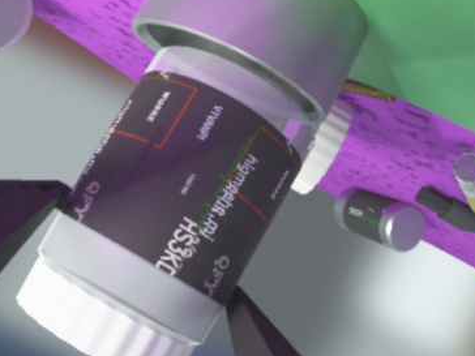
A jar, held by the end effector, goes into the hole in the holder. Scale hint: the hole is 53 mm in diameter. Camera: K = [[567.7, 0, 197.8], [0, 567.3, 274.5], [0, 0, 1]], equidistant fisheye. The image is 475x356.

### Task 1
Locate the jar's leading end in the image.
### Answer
(237, 96)
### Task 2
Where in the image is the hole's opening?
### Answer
(227, 74)
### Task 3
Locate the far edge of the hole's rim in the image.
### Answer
(221, 89)
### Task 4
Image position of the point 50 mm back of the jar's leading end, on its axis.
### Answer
(146, 249)
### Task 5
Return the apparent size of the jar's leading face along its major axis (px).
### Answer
166 px
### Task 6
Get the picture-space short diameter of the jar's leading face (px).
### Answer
56 px
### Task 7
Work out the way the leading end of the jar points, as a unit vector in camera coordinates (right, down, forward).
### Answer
[0.50, -0.87, 0.04]
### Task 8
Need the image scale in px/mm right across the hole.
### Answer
3.6
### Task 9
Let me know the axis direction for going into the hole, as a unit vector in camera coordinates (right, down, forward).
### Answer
[0.45, -0.88, -0.13]
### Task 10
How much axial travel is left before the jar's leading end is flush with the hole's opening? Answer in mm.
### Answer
4.3 mm
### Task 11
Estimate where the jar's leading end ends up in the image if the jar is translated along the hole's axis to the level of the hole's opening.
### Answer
(244, 83)
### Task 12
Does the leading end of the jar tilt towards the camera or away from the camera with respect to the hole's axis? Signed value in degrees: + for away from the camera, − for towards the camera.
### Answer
10
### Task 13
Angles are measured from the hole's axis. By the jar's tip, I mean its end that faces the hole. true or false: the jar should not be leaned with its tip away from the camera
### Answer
true
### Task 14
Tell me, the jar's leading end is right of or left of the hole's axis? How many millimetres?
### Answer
right, 5.4 mm
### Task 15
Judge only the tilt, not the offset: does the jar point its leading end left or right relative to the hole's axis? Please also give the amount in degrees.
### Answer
right, 4°
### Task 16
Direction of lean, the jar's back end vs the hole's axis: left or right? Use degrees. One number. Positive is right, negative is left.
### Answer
-4
